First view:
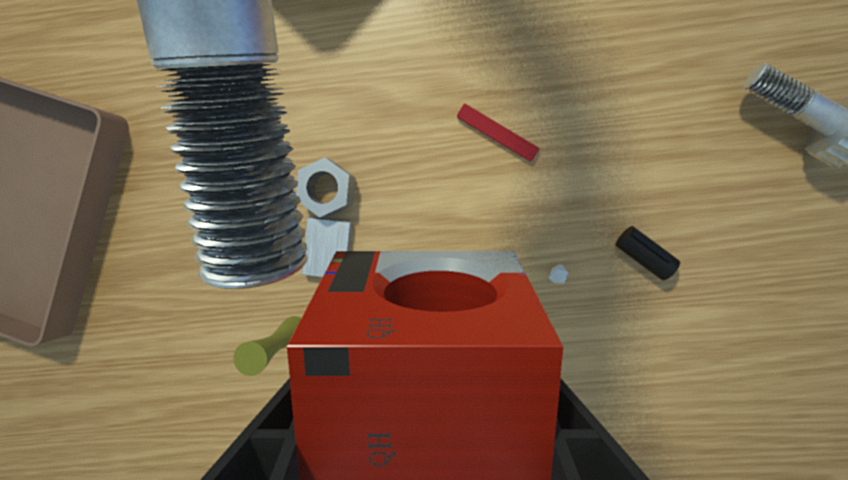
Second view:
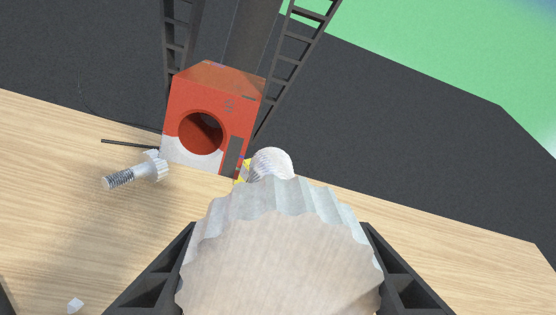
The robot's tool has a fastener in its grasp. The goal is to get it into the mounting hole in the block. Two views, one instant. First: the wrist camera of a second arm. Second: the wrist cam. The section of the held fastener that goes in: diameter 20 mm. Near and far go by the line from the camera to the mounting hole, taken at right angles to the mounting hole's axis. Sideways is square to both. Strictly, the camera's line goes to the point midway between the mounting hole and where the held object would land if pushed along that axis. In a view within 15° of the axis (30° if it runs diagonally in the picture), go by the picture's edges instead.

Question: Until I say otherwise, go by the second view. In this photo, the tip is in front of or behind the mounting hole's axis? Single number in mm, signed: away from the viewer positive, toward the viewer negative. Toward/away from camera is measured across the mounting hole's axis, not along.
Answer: 2.3

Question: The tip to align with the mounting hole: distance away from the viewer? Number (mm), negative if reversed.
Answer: -2.3

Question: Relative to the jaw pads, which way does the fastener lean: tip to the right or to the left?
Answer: Left

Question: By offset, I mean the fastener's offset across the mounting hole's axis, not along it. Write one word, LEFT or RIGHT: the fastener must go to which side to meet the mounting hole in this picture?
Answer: LEFT

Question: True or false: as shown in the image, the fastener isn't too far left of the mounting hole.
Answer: True

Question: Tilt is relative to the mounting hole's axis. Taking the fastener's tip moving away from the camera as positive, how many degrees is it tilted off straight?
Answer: 3°

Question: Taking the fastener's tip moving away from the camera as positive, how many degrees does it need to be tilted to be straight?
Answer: -3°
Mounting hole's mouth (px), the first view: [440, 281]
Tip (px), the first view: [255, 267]
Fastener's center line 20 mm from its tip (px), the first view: [236, 162]
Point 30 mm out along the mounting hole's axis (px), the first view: [442, 110]
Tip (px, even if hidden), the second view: [270, 165]
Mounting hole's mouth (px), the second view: [199, 135]
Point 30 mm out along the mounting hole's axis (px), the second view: [180, 162]
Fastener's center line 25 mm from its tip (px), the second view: [272, 190]
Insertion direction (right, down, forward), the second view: [0.00, -0.38, 0.92]
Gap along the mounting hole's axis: 1.0 mm
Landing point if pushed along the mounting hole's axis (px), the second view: [270, 165]
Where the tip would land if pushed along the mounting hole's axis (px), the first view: [256, 272]

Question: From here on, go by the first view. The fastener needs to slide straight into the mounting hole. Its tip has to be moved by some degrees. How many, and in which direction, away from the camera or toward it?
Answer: 2 degrees, toward the camera.

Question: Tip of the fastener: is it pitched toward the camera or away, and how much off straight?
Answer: Away, 2°
